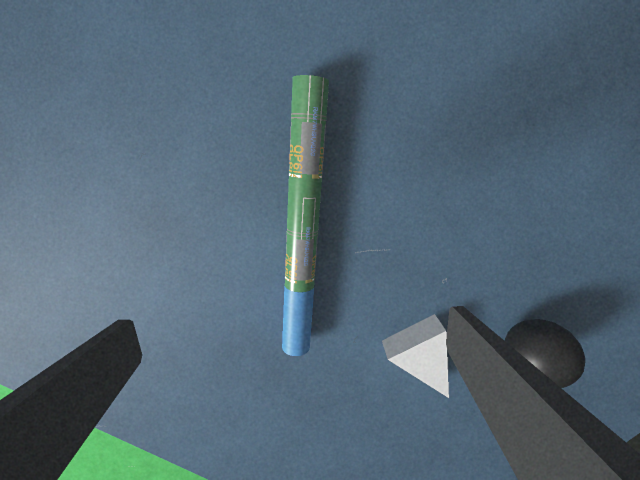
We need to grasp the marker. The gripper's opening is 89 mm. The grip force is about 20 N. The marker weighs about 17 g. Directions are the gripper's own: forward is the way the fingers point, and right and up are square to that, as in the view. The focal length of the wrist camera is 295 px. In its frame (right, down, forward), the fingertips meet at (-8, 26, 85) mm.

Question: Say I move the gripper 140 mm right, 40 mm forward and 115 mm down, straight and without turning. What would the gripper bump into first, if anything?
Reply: Nothing
